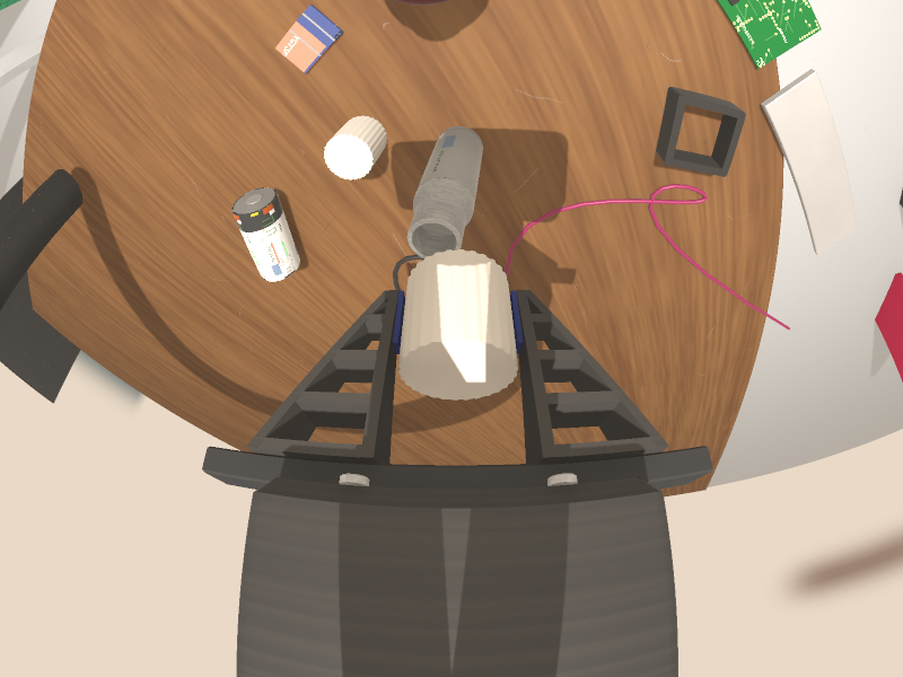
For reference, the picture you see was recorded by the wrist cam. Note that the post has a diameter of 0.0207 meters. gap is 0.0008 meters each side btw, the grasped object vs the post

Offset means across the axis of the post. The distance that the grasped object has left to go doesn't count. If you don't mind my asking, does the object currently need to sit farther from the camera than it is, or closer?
farther

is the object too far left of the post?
no

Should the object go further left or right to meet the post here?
left

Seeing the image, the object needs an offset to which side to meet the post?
The left

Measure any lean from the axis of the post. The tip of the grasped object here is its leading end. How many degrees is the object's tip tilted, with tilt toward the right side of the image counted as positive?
-7°

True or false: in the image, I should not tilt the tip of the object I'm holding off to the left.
True

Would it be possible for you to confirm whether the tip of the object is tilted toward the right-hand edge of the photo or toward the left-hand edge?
It is tilted toward the left-hand edge.
